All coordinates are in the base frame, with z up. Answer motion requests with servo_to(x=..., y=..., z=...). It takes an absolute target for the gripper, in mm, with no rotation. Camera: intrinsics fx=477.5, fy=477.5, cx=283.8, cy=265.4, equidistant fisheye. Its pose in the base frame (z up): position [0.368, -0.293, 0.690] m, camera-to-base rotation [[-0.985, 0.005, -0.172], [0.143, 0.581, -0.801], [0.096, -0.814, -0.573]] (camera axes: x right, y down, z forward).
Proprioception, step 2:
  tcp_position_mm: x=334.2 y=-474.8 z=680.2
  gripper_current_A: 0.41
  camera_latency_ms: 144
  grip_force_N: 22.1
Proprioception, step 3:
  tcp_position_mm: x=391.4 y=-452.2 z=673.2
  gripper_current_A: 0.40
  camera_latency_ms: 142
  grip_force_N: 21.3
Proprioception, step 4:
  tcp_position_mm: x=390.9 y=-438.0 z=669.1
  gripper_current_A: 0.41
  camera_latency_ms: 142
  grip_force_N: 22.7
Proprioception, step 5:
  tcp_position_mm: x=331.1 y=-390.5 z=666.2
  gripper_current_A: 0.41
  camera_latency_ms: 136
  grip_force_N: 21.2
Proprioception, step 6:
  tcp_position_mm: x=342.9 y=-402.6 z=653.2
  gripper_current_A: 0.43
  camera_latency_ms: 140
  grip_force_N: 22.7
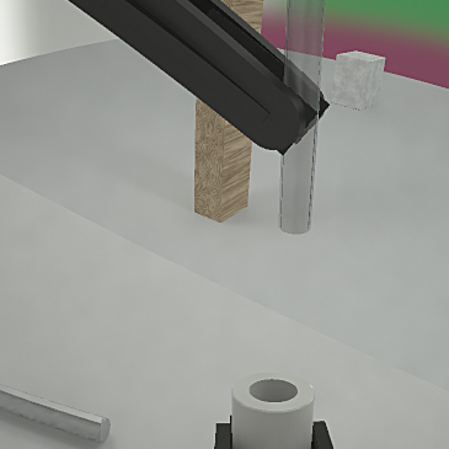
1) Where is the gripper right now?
x=342.9 y=-402.6 z=653.2
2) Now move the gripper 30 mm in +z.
servo_to(x=342.9, y=-402.6, z=683.2)
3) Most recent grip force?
22.7 N
